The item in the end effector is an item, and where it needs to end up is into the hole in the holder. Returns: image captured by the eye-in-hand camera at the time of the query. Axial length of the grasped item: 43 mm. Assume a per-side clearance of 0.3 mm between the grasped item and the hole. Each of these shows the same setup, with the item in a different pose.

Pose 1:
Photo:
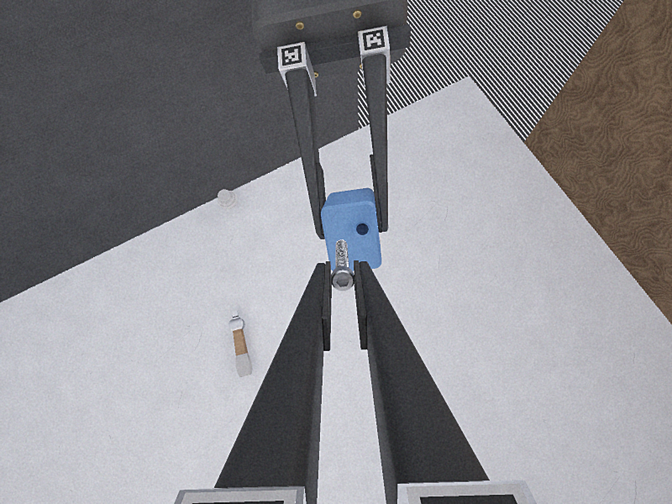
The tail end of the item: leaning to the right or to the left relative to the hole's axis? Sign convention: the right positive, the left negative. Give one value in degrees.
4
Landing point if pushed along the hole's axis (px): [342, 237]

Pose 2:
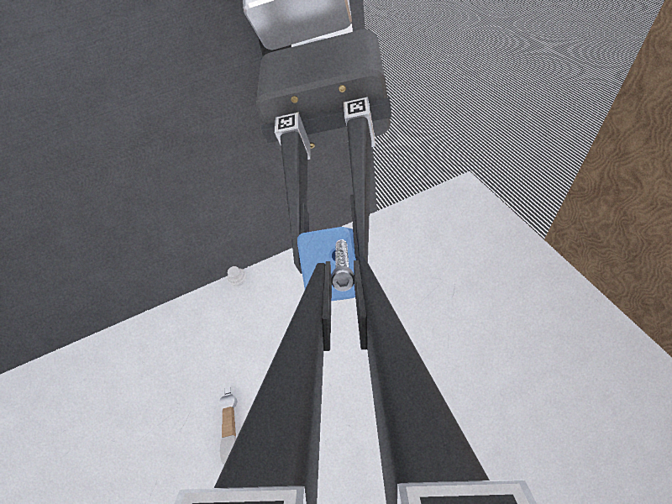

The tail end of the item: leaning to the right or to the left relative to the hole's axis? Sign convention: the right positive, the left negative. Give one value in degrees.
9
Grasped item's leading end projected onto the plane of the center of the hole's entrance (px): [343, 244]

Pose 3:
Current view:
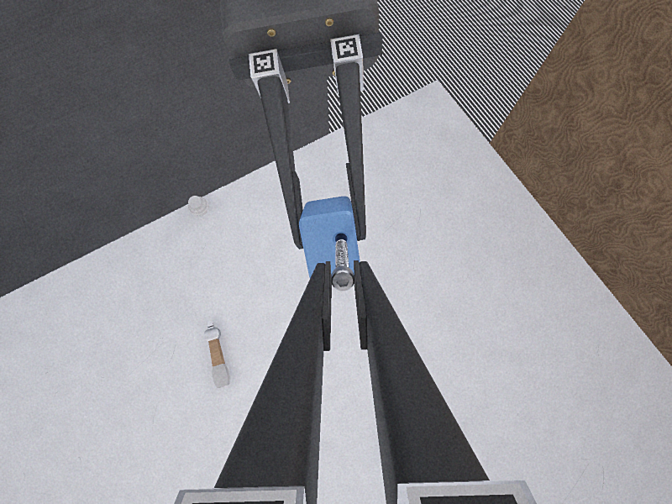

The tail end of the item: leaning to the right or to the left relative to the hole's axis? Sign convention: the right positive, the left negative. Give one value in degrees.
0
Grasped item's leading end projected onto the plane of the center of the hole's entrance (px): [341, 239]

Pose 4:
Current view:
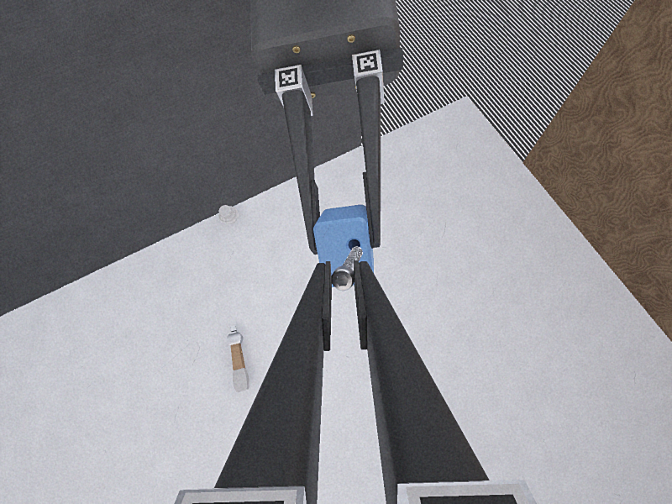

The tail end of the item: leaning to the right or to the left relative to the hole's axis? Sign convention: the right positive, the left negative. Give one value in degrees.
-6
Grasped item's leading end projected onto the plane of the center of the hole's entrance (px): [357, 245]

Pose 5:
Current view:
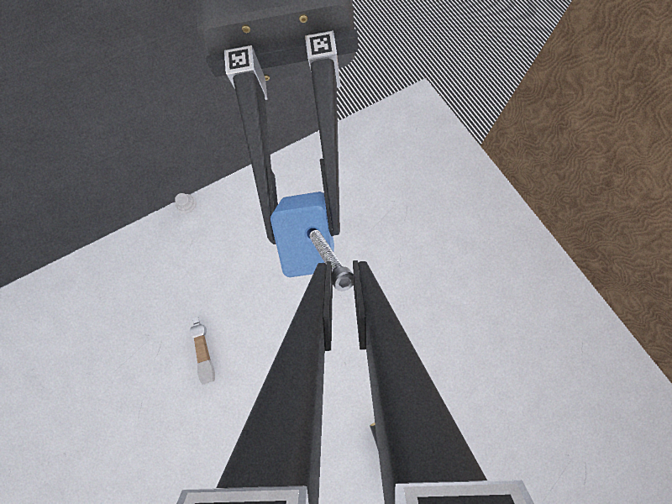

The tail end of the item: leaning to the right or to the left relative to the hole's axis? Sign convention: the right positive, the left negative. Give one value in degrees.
20
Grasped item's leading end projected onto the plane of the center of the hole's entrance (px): [316, 227]

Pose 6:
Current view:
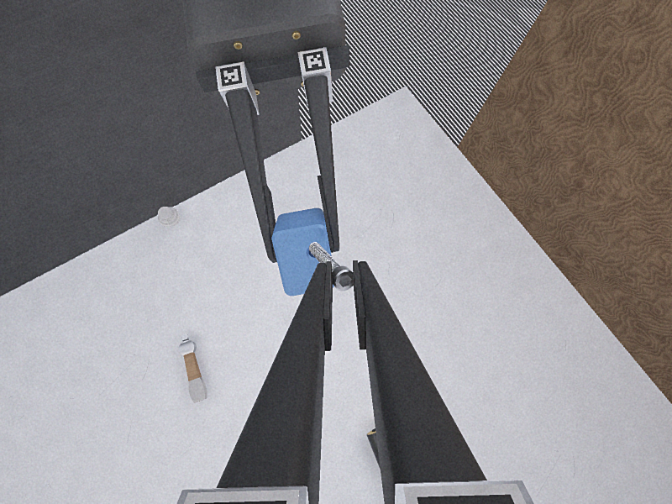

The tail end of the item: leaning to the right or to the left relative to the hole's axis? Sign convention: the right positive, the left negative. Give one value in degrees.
16
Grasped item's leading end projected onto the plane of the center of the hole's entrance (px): [314, 241]

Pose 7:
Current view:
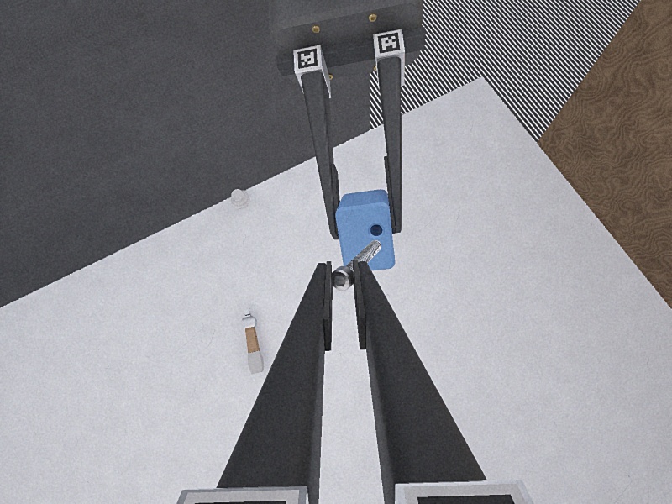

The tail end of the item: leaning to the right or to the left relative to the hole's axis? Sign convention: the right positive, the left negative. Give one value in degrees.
-19
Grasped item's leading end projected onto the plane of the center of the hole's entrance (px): [376, 235]

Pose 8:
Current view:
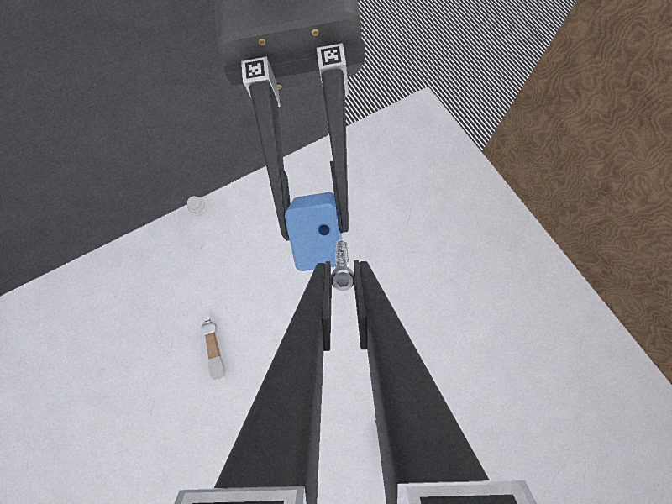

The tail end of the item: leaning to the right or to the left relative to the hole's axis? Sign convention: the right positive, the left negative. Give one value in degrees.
0
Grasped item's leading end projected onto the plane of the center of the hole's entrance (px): [341, 230]
